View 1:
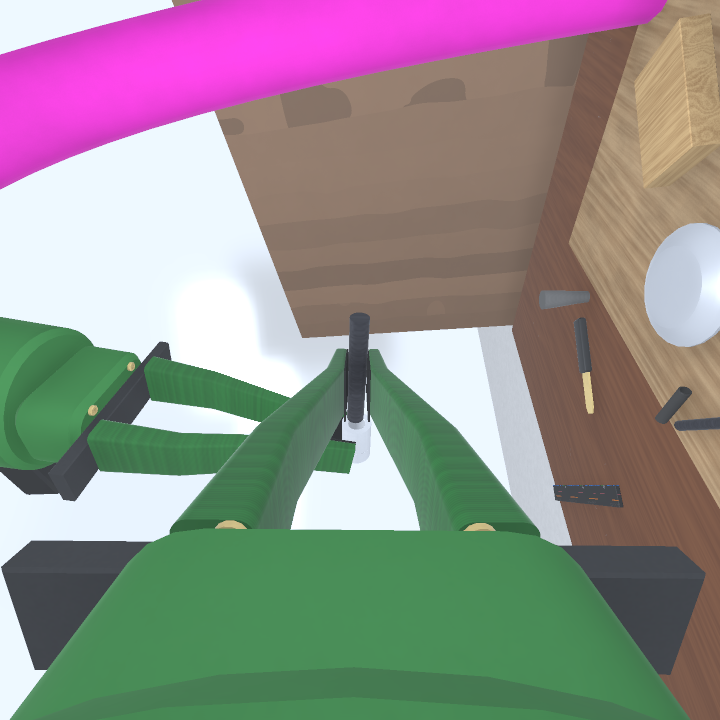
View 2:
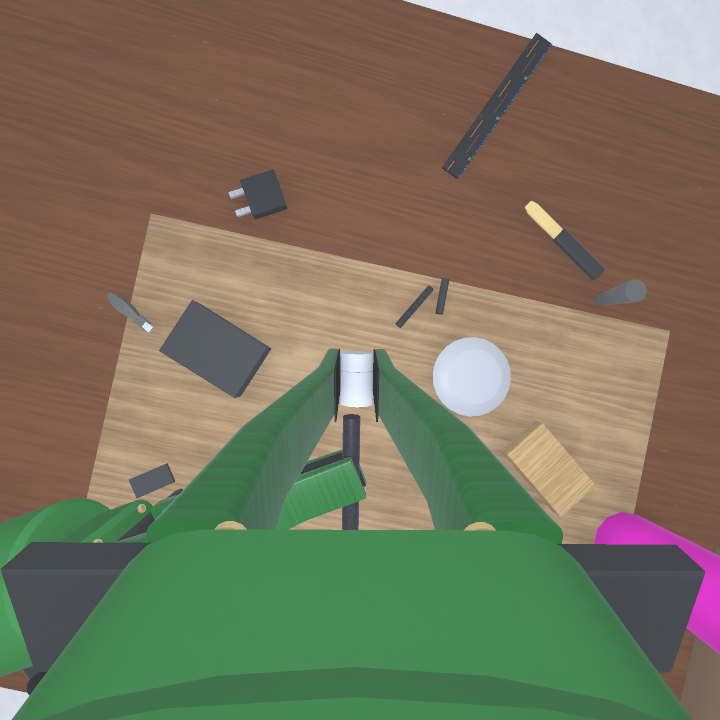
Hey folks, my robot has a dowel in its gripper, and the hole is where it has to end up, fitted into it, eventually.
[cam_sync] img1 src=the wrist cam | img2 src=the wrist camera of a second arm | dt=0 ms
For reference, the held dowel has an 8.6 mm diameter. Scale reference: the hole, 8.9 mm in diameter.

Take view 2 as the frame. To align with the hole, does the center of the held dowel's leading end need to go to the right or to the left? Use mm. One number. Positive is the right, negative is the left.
+2.2
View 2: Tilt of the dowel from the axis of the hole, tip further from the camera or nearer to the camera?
nearer
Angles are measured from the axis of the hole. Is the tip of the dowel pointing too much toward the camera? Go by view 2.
Yes
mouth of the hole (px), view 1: [356, 422]
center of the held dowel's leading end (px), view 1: [355, 417]
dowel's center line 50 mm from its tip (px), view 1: [359, 336]
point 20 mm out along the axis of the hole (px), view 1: [356, 394]
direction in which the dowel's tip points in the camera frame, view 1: [-0.04, 0.78, 0.62]
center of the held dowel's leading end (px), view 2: [351, 416]
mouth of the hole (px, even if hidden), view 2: [356, 403]
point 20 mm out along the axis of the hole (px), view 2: [355, 443]
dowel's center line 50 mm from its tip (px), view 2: [350, 511]
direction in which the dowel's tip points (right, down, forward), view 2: [0.01, -0.99, -0.15]
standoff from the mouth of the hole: 6.4 mm
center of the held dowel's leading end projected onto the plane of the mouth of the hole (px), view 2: [351, 403]
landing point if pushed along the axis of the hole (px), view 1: [355, 425]
